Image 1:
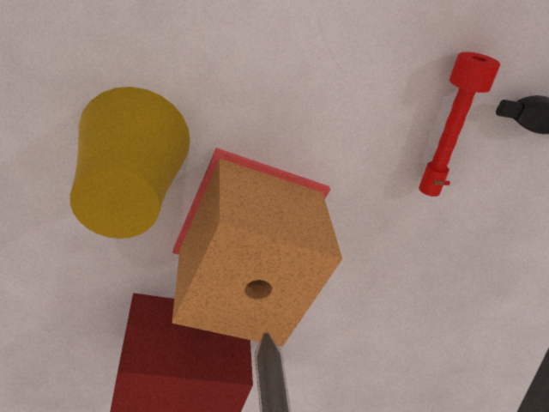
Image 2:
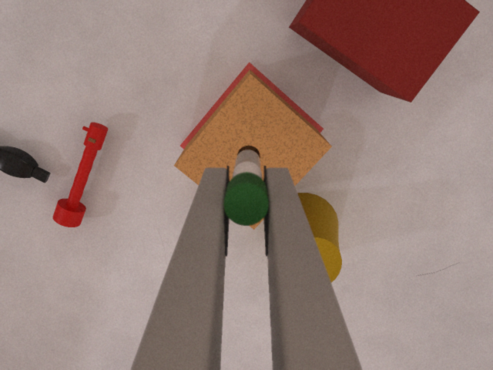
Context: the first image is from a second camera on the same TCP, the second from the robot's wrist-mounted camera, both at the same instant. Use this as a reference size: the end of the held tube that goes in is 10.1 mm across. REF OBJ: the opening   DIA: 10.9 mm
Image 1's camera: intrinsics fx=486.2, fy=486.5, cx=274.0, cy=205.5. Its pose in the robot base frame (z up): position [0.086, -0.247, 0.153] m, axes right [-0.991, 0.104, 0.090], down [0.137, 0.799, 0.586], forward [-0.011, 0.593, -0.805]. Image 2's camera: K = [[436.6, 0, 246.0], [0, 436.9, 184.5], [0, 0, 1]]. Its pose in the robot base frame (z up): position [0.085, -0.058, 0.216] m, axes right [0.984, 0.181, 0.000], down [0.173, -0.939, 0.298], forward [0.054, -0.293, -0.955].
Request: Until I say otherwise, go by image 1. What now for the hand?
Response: Tilt the held tube's rear end 3° to the near side, pivoting on its tip. Move the held tube 1.3 mm left and 3.8 mm to the near side. Then slide it straight in.
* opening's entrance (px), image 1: (258, 290)
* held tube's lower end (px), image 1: (265, 333)
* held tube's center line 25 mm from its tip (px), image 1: (273, 395)
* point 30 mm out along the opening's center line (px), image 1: (263, 352)
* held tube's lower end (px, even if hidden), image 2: (248, 157)
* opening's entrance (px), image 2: (248, 156)
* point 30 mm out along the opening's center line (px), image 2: (249, 174)
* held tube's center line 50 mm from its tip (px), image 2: (246, 186)
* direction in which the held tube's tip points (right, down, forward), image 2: [0.01, -0.24, 0.97]
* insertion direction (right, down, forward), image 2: [0.00, -0.30, 0.95]
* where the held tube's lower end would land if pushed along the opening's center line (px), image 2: (247, 148)
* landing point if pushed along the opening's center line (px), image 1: (262, 296)
